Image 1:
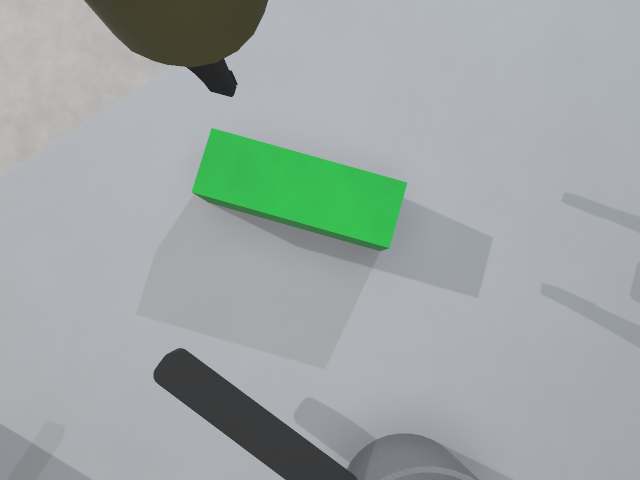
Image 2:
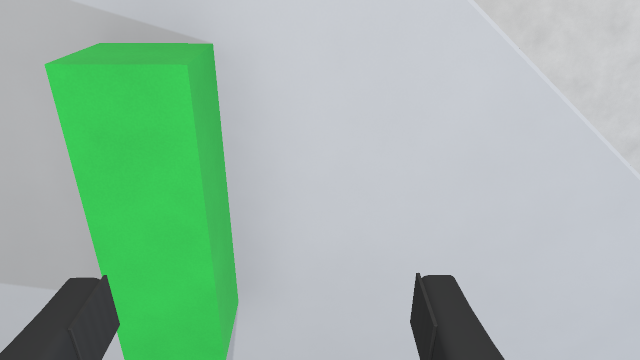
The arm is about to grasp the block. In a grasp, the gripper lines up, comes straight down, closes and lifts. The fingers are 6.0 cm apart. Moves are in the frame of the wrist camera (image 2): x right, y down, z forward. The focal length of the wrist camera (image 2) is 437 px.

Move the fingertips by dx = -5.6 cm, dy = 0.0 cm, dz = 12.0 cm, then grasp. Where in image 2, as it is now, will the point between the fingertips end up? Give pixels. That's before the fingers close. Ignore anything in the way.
(179, 231)

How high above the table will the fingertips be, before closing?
1.8 cm

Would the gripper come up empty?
No
